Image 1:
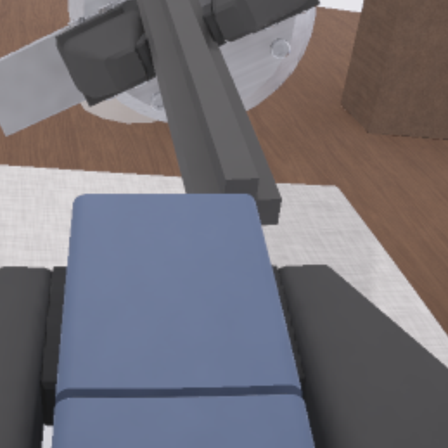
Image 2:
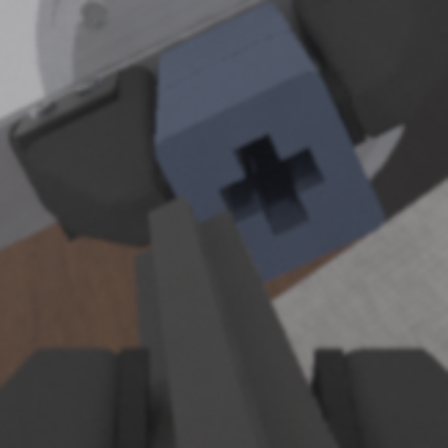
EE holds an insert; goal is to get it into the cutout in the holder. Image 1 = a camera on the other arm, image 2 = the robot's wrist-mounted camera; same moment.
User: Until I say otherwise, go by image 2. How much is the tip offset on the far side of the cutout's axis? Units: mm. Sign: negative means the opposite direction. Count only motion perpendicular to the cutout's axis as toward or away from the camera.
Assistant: 2.7
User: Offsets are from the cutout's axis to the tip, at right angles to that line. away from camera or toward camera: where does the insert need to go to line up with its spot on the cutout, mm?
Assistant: toward camera, 2.7 mm
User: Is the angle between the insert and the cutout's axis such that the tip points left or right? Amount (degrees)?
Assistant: left, 3°
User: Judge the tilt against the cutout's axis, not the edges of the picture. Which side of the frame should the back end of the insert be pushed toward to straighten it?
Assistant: Left
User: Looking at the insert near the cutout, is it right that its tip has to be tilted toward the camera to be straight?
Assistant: Yes
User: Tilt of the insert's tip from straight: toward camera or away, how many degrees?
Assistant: Away, 5°
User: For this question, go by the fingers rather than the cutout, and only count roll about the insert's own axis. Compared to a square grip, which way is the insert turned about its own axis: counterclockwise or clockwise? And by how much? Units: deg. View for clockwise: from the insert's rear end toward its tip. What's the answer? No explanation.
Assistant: counterclockwise, 27°
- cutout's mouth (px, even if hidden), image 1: (162, 266)
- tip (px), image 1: (238, 214)
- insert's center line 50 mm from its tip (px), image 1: (181, 42)
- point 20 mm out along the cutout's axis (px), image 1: (156, 176)
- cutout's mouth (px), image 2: (271, 185)
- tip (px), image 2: (190, 250)
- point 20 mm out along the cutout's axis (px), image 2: (287, 241)
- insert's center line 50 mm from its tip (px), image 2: (231, 417)
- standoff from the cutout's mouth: 10.3 mm
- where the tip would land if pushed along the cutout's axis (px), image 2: (188, 221)
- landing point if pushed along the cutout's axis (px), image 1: (249, 263)
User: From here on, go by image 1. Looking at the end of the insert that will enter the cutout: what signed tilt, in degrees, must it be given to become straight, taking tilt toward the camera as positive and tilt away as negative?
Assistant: 5°
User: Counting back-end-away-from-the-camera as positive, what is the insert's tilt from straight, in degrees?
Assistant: -5 degrees
